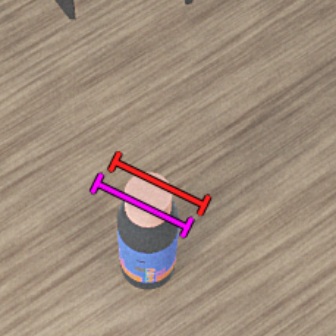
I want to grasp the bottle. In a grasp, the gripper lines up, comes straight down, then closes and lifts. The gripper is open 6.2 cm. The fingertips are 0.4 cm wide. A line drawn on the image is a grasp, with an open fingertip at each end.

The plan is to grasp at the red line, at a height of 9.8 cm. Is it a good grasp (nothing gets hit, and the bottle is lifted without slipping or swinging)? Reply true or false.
false
